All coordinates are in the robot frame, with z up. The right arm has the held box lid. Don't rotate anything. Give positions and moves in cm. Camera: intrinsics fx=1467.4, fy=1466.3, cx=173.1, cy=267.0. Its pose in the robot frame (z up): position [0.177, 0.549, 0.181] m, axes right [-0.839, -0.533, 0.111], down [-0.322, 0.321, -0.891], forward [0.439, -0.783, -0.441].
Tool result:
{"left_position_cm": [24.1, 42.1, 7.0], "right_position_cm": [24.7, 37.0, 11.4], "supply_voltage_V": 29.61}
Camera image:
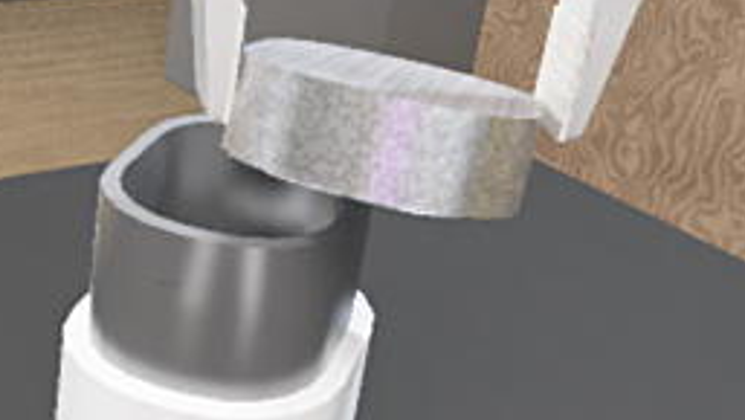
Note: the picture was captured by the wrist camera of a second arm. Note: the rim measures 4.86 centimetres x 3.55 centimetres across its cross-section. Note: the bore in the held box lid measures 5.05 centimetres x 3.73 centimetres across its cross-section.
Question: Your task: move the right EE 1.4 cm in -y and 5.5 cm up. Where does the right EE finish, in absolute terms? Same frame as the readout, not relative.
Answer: [24.7, 35.6, 16.9]
